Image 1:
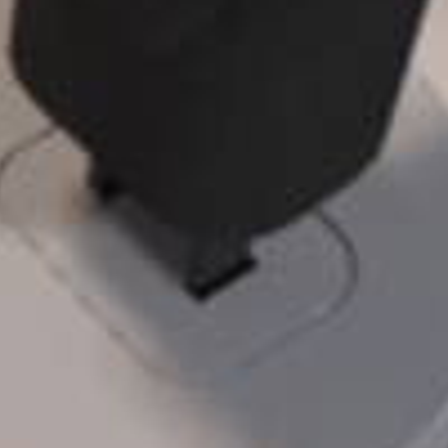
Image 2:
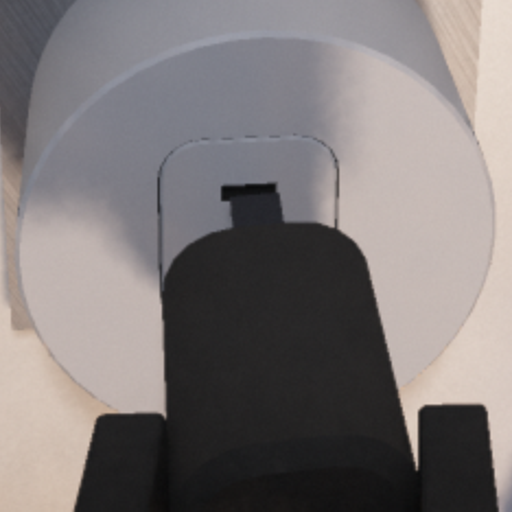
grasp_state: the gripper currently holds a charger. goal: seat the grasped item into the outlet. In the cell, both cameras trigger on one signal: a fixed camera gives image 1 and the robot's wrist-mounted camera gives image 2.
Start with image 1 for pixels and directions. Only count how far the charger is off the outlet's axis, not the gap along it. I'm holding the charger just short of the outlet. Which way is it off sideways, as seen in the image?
Left.

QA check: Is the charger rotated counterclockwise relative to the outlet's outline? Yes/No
Yes
